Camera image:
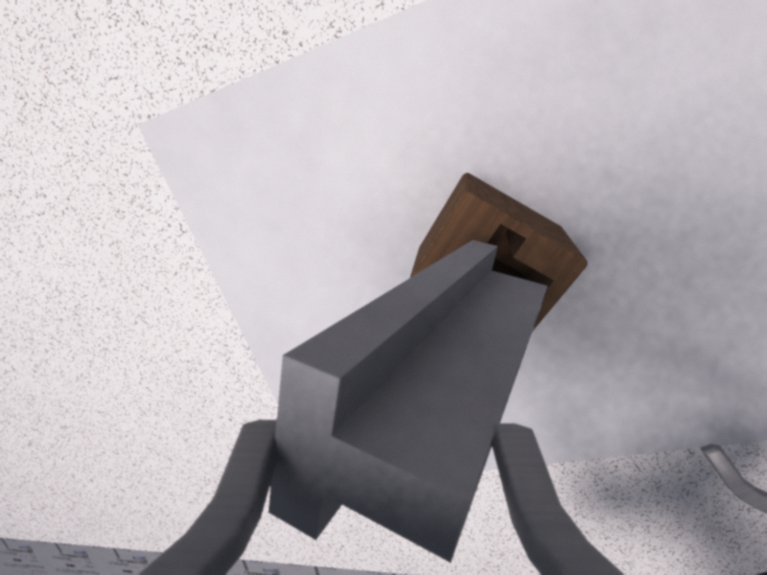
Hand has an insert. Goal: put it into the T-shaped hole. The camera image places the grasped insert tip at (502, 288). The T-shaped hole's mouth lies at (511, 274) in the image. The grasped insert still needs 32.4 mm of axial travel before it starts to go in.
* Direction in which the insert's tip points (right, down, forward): [0.42, -0.24, 0.87]
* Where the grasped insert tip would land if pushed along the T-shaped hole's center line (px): (497, 263)

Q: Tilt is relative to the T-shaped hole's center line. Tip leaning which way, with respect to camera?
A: Away from the camera.

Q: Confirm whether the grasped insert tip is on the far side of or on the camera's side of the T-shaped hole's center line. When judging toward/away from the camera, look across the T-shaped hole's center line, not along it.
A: Camera's side

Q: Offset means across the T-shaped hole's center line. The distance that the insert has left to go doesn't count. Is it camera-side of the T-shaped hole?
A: Yes.

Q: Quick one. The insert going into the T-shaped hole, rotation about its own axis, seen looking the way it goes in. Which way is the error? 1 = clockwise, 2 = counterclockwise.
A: 2

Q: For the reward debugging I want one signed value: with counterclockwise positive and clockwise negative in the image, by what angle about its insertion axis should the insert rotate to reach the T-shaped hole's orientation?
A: -20°

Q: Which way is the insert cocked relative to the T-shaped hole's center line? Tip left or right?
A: Right

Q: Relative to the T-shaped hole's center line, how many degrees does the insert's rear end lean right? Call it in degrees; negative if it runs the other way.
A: -12
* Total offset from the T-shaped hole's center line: 9.7 mm
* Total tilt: 17 degrees
